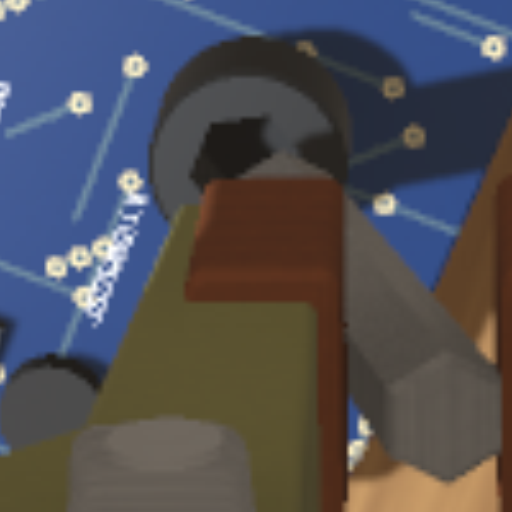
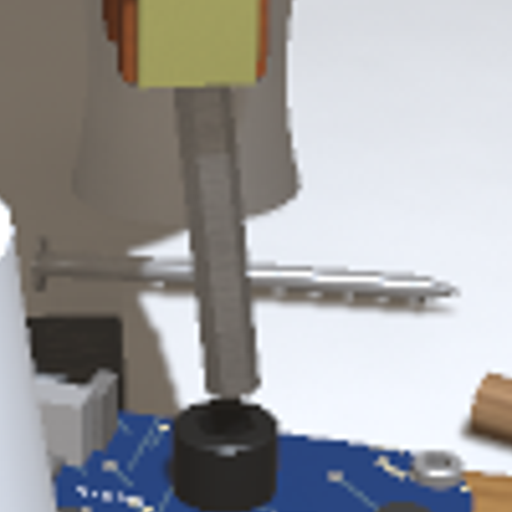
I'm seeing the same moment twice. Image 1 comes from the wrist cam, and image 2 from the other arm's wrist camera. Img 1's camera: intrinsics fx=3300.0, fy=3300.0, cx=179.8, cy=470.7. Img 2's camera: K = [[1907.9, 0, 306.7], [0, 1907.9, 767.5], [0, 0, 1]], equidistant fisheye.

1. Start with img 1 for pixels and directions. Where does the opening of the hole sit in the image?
[247, 168]
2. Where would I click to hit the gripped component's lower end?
[283, 200]
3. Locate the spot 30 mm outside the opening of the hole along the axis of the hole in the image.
[222, 317]
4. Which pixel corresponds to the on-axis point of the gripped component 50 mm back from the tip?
[431, 397]
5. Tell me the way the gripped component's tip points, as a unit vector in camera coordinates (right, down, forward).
[-0.12, -0.27, 0.96]
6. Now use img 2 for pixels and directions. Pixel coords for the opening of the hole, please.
[225, 422]
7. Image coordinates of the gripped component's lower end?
[233, 392]
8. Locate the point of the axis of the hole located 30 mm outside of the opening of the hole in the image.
[230, 193]
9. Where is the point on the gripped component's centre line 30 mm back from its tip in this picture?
[208, 151]
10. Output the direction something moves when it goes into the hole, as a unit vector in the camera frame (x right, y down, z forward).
[-0.04, 0.77, 0.63]
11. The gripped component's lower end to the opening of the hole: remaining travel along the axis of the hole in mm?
2.8 mm
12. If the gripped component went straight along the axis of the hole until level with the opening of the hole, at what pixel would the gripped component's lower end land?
[233, 412]
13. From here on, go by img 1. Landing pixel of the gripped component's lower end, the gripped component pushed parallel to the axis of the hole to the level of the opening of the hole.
[284, 188]
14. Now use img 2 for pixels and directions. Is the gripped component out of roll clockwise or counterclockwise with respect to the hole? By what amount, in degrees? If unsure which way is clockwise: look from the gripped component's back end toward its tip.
counterclockwise, 23°
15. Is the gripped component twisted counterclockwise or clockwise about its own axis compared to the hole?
counterclockwise
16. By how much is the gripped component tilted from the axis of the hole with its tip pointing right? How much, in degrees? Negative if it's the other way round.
7
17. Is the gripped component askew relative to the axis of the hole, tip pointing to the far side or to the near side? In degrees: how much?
near side, 10°
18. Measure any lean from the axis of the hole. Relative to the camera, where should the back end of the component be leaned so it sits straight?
Toward the camera
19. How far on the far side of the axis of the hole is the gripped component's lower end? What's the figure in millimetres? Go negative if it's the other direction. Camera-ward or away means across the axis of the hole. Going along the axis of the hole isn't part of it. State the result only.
2.6
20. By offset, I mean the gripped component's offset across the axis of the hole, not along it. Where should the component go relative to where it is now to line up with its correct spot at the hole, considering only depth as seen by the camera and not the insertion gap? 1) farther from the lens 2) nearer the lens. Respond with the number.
2
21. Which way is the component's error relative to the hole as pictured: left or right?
Right
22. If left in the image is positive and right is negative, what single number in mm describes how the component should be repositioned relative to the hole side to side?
+0.9 mm
